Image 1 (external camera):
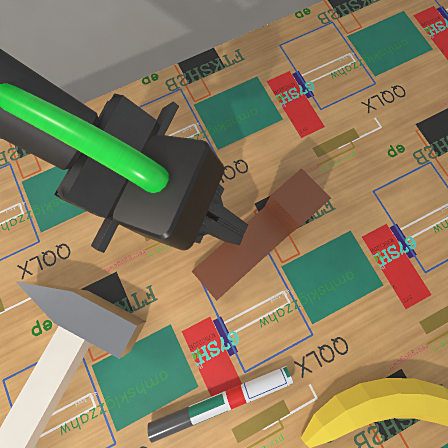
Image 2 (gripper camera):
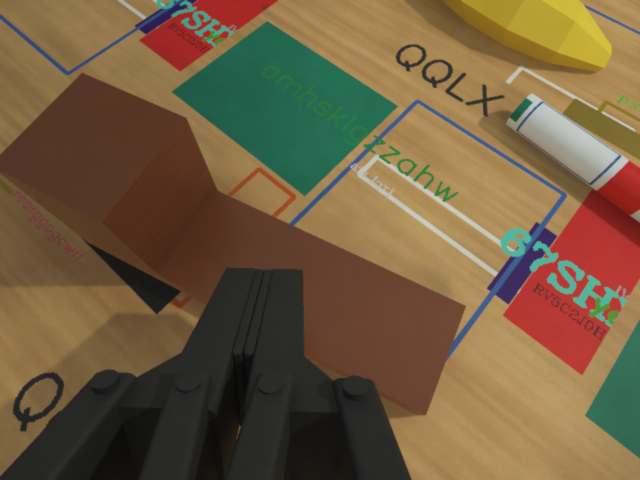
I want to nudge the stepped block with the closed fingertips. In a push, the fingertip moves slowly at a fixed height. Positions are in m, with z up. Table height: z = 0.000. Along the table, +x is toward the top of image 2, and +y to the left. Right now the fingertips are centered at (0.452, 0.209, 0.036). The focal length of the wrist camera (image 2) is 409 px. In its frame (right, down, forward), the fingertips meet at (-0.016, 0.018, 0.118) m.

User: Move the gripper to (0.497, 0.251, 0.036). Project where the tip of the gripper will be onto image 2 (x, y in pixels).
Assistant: (148, 171)

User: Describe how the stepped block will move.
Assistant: It slides along with almost no turn.

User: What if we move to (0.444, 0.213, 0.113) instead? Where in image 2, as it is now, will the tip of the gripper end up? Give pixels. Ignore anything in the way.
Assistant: (143, 183)

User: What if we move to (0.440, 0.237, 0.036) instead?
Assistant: (163, 344)

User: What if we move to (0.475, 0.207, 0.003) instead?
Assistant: (284, 265)

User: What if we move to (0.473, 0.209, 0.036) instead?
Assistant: (269, 237)

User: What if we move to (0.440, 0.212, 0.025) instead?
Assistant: (259, 350)

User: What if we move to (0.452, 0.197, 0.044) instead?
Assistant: (309, 294)

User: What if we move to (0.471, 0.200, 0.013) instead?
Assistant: (301, 267)
